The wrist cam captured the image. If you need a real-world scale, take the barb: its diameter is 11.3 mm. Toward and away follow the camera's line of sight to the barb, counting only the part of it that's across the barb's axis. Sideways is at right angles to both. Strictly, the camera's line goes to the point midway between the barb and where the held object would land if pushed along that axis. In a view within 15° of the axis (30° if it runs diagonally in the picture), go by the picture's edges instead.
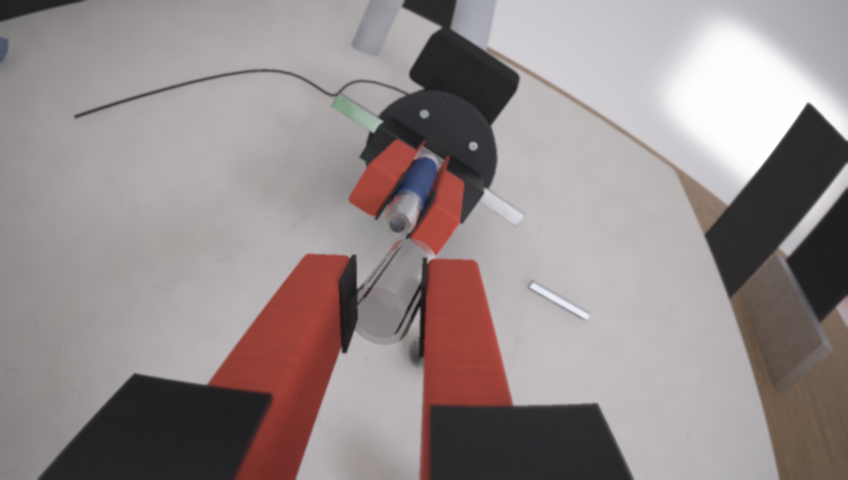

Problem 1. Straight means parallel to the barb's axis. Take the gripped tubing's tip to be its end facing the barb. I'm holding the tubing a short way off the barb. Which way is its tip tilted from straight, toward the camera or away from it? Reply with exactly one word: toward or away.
toward
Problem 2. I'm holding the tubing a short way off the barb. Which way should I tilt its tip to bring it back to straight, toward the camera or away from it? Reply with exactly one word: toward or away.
away
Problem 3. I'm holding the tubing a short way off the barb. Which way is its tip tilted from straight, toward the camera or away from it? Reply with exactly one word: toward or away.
toward
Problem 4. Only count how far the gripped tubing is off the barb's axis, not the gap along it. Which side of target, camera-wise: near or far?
Far.
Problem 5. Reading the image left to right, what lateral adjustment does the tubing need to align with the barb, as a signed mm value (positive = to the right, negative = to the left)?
-8.6 mm
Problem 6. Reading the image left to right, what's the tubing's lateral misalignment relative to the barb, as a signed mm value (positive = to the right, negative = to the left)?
+8.6 mm
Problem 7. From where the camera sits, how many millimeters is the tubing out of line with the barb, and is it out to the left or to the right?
8.6 mm, to the right
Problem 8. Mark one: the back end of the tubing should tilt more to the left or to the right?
right
